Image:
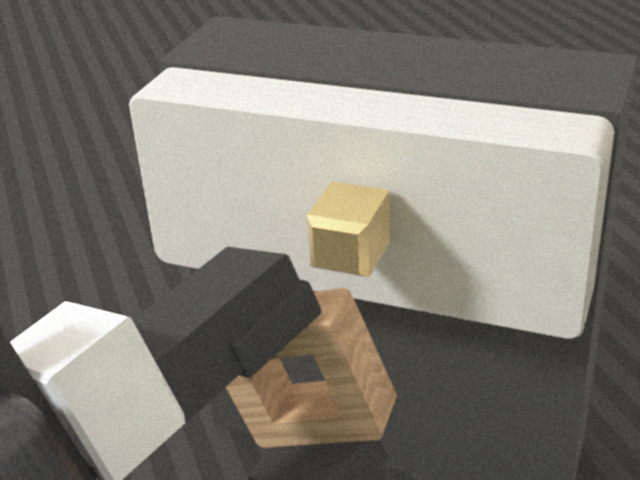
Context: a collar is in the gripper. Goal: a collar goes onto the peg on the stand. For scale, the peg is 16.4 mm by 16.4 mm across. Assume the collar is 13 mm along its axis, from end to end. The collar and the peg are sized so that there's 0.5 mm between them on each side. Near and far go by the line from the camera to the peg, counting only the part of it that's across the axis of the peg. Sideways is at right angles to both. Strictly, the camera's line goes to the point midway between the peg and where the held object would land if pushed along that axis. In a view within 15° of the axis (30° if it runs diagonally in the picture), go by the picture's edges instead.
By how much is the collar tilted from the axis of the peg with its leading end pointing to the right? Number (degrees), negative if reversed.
-3

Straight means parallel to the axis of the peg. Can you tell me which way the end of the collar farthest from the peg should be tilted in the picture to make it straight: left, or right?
Left

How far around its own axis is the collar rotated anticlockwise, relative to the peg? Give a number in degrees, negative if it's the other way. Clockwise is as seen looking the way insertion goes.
+20

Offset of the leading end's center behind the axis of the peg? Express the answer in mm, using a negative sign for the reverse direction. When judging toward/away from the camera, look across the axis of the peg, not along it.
-3.7
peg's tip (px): [335, 250]
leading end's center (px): [311, 351]
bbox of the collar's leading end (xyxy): [224, 285, 398, 408]
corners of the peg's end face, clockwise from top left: [312, 226], [357, 234], [359, 274], [314, 266]
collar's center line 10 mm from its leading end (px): [296, 380]
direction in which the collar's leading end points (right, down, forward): [0.30, -0.55, 0.78]
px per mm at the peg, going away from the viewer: 3.0

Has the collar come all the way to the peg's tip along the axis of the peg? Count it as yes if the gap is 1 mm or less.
no
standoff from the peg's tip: 38.6 mm
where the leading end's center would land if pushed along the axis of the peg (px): [367, 256]
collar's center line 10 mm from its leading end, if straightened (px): [294, 379]
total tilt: 3 degrees
